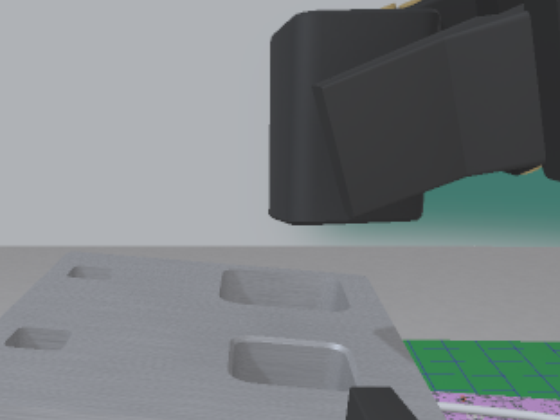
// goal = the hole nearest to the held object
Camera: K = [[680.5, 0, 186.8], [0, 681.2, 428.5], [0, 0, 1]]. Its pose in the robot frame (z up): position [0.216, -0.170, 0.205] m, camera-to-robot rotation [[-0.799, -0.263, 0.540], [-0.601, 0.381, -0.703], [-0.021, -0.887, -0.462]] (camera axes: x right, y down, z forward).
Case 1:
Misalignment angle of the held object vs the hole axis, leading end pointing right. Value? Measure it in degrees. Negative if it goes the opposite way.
+7
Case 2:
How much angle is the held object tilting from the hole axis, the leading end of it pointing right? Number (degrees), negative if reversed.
+7
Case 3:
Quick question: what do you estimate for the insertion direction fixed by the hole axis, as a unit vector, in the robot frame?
[0.07, 0.04, -1.00]
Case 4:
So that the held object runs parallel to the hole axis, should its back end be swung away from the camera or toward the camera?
toward
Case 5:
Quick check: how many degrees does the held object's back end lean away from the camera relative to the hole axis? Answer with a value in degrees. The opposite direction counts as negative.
+6
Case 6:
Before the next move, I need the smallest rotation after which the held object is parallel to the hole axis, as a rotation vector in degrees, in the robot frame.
[-2, -8, -1]
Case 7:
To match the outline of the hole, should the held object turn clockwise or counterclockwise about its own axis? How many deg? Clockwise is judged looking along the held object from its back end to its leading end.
clockwise, 9 degrees
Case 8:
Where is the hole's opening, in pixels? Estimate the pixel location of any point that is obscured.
[292, 360]
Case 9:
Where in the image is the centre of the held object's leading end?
[340, 218]
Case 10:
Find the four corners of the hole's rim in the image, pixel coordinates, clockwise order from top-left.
[234, 335], [345, 345], [360, 390], [231, 379]
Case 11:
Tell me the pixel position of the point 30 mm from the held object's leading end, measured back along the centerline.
[349, 40]
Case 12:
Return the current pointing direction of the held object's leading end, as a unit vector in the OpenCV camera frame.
[0.03, 0.93, 0.36]
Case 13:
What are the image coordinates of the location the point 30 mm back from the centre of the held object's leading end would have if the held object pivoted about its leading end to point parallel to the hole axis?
[369, 38]
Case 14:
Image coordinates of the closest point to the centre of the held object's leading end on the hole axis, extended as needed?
[313, 216]
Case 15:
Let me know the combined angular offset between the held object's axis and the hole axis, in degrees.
9 degrees
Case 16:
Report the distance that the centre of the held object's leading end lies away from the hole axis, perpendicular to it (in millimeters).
5.3 mm
